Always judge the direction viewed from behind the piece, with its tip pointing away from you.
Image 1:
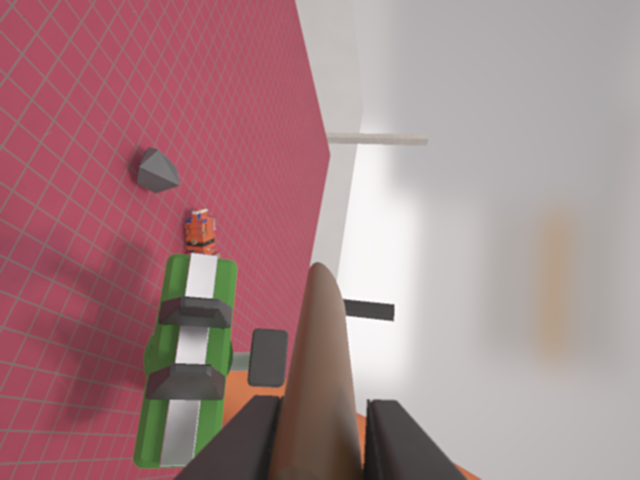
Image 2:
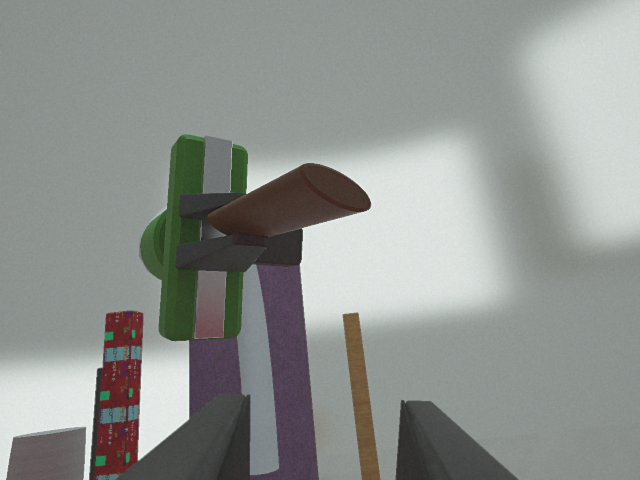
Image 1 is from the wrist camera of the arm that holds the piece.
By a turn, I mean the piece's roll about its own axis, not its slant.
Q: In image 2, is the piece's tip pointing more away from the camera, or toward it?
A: toward
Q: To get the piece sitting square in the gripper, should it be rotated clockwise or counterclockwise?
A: clockwise
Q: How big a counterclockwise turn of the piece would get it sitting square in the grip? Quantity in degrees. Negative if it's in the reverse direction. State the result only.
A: -16
